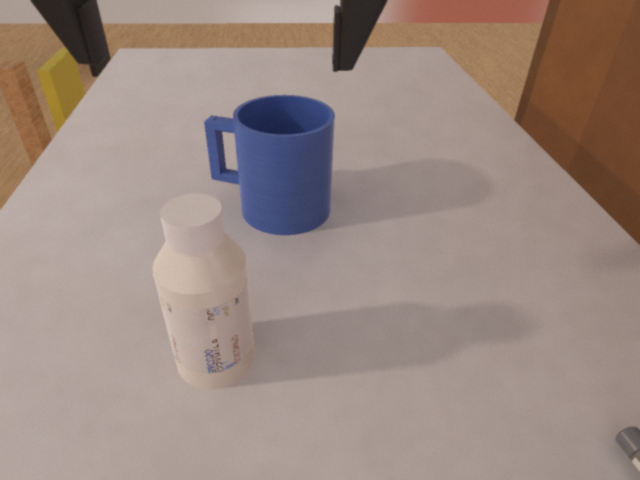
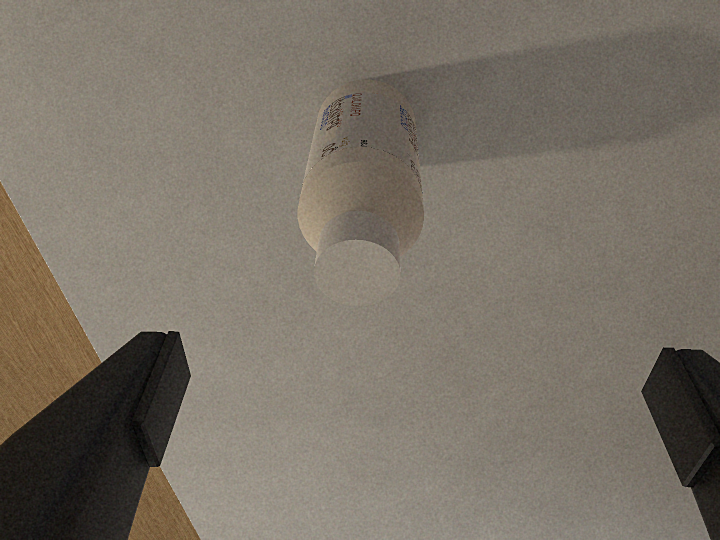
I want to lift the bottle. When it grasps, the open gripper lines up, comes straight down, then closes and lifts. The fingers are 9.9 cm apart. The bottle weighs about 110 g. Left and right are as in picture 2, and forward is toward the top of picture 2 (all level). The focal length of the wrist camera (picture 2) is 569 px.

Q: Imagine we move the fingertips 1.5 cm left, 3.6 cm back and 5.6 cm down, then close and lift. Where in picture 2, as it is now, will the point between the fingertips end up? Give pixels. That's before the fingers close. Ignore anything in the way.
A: (357, 304)

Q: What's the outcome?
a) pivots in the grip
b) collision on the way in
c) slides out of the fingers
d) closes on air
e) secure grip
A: d

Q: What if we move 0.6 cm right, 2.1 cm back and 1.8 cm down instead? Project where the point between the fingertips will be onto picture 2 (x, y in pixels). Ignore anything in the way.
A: (432, 363)

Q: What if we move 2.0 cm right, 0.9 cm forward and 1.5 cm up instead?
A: (530, 391)

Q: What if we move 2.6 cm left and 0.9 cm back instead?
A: (297, 385)

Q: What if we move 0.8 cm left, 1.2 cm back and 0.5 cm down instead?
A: (380, 375)

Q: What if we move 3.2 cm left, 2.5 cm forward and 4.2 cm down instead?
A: (286, 157)

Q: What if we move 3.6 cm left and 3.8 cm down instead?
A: (274, 250)

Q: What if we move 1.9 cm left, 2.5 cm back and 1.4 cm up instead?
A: (324, 482)

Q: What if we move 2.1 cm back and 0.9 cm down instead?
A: (409, 389)
